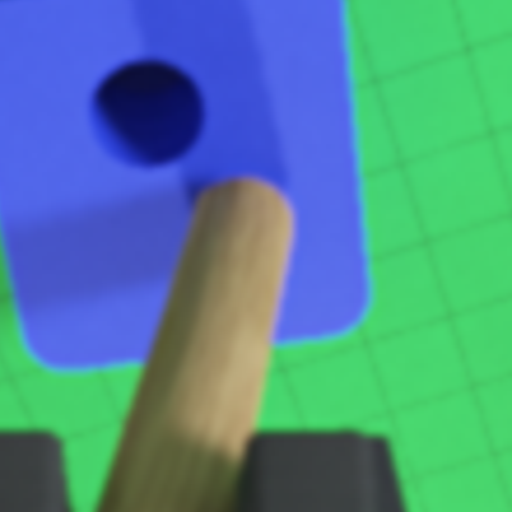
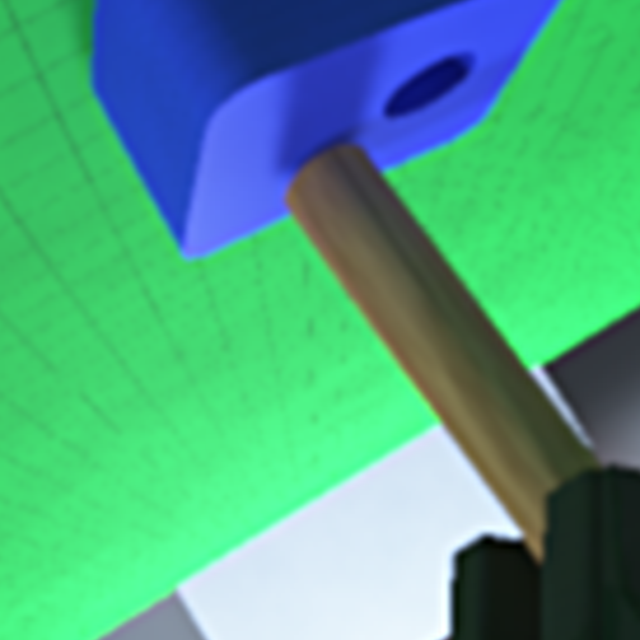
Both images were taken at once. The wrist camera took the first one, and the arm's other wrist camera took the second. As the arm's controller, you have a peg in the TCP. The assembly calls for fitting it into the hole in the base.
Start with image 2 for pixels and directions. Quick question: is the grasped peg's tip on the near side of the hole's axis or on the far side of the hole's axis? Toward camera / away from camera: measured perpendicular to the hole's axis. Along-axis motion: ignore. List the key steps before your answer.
Image 2: tip at [325, 178], hole at [430, 85]
Image 1: tip at [242, 223], hole at [147, 114]
Let g be the gap along the axis, d the offset away from image 2's camera, and s the offset to the right in image 2
s ≈ -14.5 mm
In image 2 it looks 2.1 mm out along the axis: 0.95 g + 0.32 d + 0.02 s = 2.1
In image 1 it looks 9.5 mm across the axis (right is positive): 0.83 d - 0.56 s = 9.5
Solving: g = 2.0 mm, d = 1.7 mm
=> Far side

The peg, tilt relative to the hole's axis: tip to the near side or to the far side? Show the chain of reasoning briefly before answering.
If it were straight, the peg would be seen about 72° from end-on
It's seen about 63° from end-on
Its tail end leans 72 - 63 = 9° to the near side, so its tip points to the far side
=> Far side

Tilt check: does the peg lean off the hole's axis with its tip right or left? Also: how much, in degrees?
Left, 4 degrees

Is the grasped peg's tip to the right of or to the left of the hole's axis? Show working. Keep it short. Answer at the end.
Tip at [325, 178], hole at [430, 85]
Gap along the axis ≈ 2.0 mm
Pushed straight in, it lands at [316, 163]
Its miss has a component of 137.5 px left
Scale that way ≈ 9.46 px/mm
Offset = 137.5 / 9.46 = 14.5 mm
=> Left
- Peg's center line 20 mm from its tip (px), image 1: [216, 320]
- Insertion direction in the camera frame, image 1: [0.00, -0.48, 0.88]
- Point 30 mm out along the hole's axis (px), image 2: [582, 322]
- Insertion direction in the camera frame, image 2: [-0.54, -0.84, 0.02]
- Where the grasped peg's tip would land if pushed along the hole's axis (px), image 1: [241, 215]

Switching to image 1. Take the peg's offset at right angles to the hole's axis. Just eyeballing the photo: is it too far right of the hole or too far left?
It's too far right.

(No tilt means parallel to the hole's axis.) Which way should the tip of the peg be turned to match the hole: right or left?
Left

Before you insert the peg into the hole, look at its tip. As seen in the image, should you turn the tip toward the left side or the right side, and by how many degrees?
The left side, 10 degrees
